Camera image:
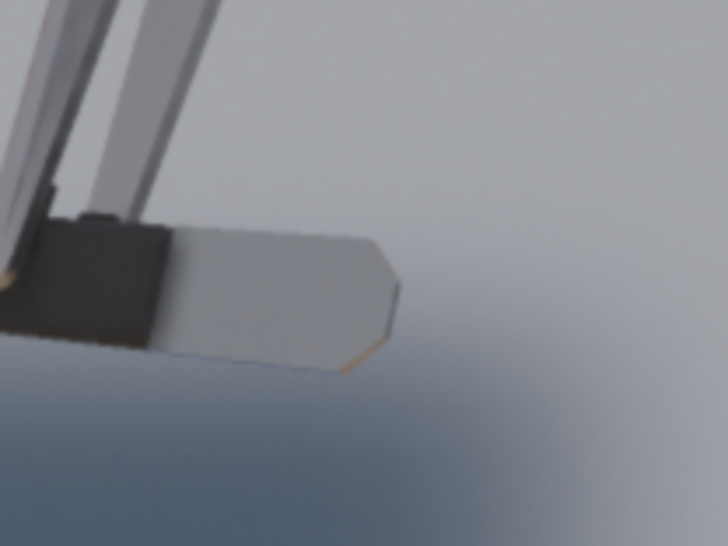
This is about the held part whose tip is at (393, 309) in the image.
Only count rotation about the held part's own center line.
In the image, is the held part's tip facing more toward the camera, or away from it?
Toward
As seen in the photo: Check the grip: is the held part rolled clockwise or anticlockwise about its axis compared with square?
Anticlockwise
